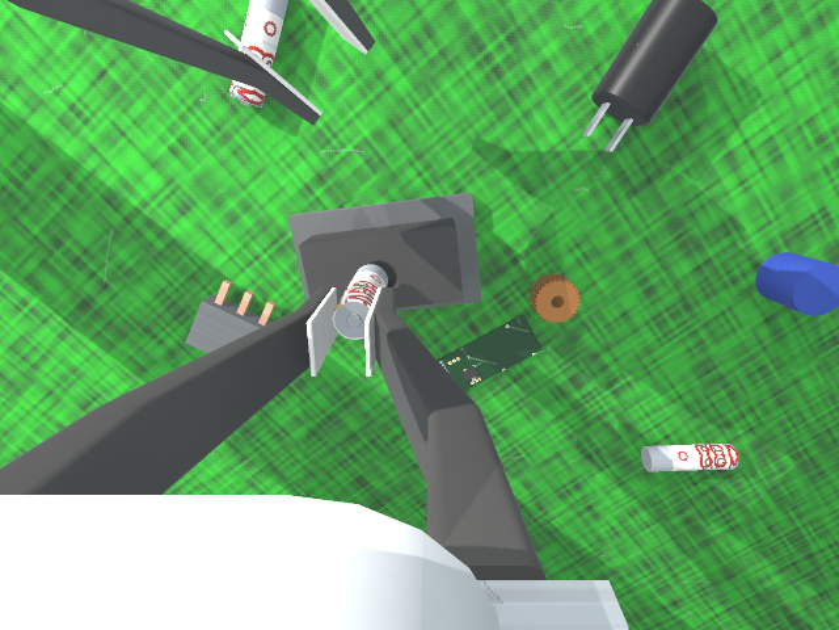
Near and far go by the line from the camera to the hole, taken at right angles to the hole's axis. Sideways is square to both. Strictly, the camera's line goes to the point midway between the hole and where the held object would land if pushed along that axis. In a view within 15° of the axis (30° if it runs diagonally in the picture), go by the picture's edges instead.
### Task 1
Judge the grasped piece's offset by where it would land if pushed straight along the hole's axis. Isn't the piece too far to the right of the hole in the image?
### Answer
No
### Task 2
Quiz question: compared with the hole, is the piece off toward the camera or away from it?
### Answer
Toward it
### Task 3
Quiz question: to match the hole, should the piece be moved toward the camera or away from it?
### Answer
Away from it
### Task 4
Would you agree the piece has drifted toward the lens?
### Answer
Yes
